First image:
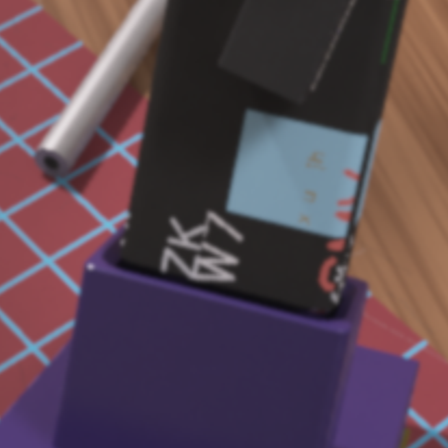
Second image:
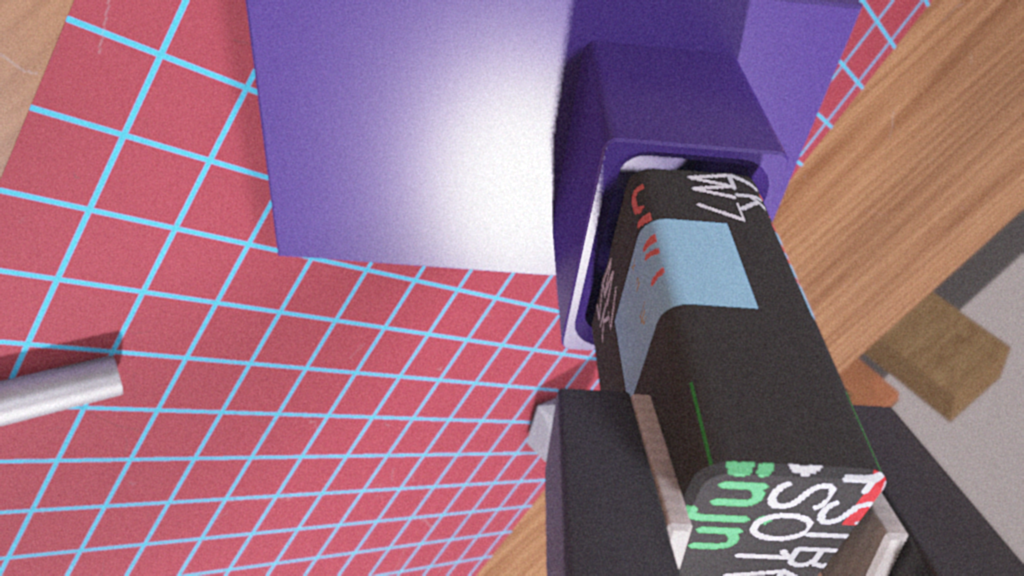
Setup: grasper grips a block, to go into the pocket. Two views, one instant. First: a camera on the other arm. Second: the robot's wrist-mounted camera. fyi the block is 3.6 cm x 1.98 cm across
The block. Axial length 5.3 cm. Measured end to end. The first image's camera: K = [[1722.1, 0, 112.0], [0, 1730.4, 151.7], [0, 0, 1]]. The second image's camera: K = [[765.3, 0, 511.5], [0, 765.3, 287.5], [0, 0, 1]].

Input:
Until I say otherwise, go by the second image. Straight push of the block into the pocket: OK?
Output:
Yes. It's lined up and straight, so slide it straight in.
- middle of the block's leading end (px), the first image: [232, 272]
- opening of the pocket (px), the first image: [230, 272]
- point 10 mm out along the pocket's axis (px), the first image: [242, 215]
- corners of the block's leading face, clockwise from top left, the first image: [147, 233], [341, 282], [326, 315], [120, 262]
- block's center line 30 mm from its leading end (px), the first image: [268, 98]
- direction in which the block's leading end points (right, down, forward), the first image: [-0.17, 0.95, 0.27]
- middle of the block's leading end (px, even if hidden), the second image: [667, 261]
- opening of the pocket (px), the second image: [664, 262]
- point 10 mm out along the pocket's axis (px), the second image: [674, 304]
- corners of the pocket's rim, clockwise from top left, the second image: [624, 161], [762, 172], [696, 344], [582, 337]
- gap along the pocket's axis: 0.2 mm
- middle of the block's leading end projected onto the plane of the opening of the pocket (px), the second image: [667, 260]
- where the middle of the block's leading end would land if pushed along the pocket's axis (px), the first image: [232, 273]
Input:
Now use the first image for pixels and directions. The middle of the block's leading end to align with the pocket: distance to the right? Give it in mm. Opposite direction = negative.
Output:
-0.3
